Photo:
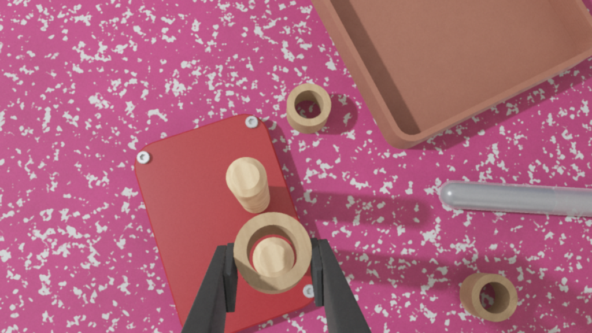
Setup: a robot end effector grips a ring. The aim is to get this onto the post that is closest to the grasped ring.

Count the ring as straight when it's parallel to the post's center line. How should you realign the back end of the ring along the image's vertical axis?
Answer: Tilt it down
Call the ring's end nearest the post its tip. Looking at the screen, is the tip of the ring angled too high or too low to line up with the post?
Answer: Too low
